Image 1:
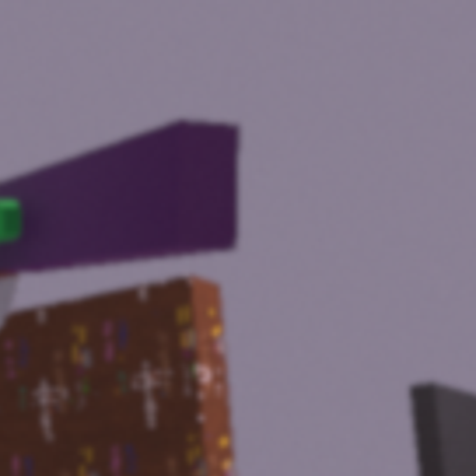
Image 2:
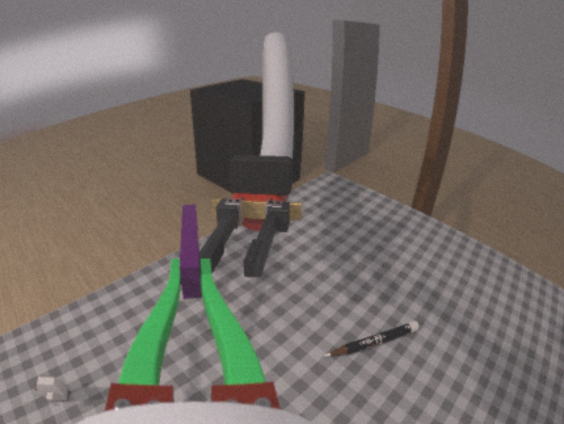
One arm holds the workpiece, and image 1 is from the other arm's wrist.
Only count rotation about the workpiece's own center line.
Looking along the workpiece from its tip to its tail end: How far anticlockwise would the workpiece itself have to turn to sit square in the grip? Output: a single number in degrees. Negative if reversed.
5
